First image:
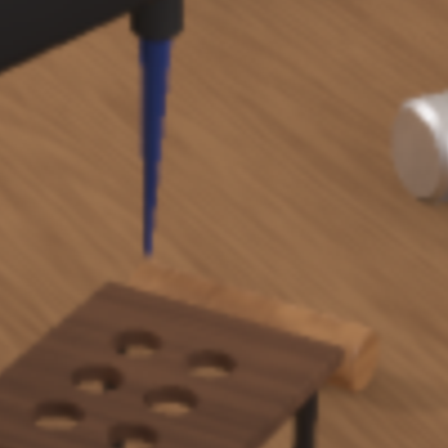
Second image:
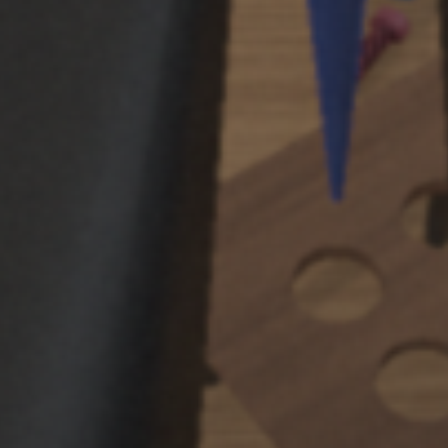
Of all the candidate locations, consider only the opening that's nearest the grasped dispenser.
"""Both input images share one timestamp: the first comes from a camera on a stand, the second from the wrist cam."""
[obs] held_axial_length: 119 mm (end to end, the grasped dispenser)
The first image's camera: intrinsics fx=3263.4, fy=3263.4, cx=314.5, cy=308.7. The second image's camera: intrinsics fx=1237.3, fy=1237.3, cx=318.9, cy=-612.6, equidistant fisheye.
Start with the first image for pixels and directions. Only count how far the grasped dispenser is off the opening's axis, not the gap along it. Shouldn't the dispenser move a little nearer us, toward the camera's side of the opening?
Yes
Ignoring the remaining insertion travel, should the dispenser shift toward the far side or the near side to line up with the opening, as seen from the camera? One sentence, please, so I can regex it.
It should shift toward the near side.
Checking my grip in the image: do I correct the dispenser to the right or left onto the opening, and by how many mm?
Left, 1.7 mm
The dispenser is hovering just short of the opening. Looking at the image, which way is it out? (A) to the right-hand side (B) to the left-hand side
A
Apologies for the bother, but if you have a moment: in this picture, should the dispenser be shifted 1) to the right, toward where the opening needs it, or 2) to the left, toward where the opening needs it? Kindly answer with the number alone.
2
